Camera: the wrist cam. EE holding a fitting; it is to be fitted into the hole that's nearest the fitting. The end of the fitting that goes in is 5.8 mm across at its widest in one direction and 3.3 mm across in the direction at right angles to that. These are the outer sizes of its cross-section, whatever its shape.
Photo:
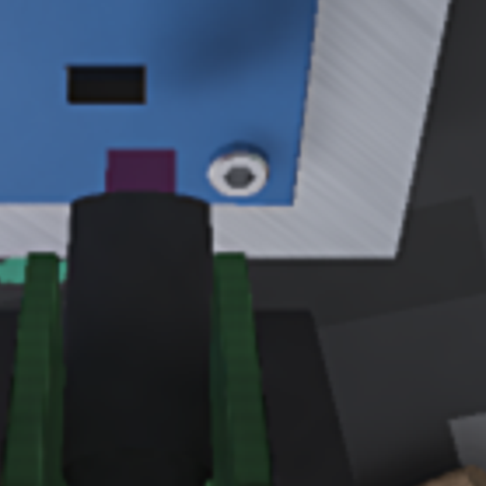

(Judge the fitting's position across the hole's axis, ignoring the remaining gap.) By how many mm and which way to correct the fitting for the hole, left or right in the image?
3 mm left

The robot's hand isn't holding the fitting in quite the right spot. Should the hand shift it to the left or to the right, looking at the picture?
It should shift it to the left.

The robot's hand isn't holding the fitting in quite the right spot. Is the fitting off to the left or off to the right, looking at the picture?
It's off to the right.

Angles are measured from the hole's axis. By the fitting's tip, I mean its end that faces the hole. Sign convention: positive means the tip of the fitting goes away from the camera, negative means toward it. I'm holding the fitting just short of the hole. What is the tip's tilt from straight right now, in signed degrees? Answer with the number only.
-8

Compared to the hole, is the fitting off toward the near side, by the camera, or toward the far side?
Toward the far side, 3 mm.
